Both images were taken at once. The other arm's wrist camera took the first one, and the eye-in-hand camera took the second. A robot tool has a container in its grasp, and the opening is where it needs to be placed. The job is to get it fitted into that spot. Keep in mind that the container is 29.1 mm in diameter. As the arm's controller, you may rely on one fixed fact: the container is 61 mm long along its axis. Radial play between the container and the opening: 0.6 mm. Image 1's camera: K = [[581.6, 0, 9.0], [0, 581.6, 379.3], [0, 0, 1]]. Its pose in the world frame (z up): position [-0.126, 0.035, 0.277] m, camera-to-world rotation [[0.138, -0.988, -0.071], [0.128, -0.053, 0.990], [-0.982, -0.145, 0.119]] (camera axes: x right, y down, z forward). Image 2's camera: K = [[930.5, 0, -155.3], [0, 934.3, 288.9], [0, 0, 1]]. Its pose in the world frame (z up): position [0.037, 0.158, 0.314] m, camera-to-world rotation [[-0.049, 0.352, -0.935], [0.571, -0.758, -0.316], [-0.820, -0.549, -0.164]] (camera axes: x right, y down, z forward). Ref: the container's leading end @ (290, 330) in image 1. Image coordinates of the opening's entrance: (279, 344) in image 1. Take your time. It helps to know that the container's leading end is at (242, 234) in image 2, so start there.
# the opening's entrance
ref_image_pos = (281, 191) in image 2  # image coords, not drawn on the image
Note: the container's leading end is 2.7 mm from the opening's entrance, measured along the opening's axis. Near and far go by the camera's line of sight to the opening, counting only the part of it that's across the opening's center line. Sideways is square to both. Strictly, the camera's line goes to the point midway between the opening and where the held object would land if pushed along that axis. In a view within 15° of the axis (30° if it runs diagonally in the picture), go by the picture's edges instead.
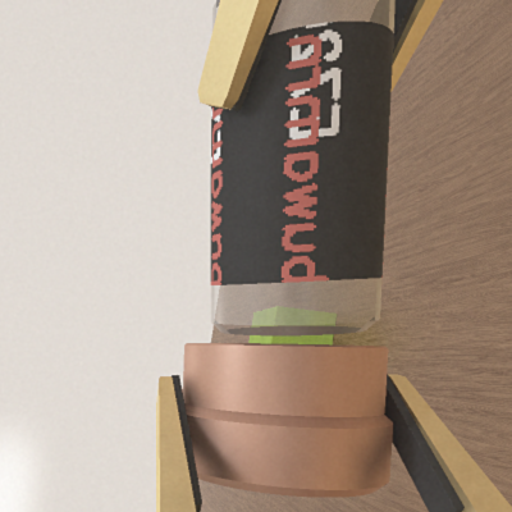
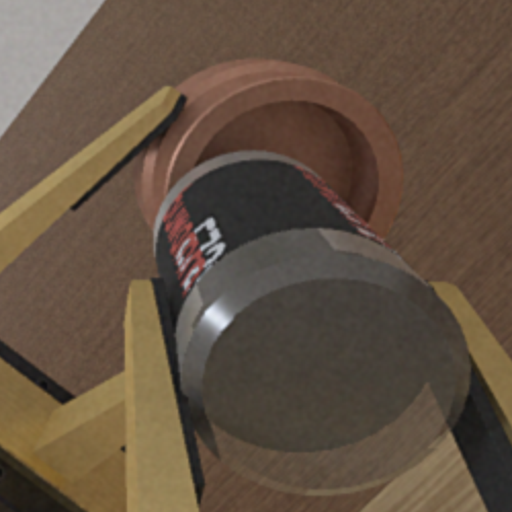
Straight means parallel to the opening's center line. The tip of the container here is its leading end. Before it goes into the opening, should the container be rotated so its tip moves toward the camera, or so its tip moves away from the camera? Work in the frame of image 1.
It should be rotated so its tip moves toward the camera.

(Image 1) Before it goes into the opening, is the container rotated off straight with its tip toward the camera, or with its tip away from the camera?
It's rotated with its tip away from the camera.

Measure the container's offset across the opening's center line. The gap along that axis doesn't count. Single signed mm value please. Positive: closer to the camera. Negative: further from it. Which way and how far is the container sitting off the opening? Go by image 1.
9.0

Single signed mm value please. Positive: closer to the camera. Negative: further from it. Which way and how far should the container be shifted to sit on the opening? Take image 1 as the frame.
-9.0

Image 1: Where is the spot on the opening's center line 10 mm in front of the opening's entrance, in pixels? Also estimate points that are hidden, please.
(282, 296)

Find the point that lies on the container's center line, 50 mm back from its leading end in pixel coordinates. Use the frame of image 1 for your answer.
(297, 52)

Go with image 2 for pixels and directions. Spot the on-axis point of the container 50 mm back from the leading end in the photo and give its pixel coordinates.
(303, 347)

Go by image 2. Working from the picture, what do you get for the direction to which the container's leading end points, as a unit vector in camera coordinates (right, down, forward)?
[0.25, -0.33, 0.91]

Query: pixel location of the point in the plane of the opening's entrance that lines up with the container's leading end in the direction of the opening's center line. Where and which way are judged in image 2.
(238, 230)

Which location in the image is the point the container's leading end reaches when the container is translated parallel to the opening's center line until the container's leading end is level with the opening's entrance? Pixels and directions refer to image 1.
(289, 344)

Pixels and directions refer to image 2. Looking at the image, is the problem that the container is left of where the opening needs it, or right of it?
It's left of it.

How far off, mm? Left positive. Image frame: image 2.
6.2 mm

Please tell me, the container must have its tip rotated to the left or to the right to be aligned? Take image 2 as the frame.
To the left.

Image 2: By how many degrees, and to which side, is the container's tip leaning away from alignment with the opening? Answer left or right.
6 degrees, right
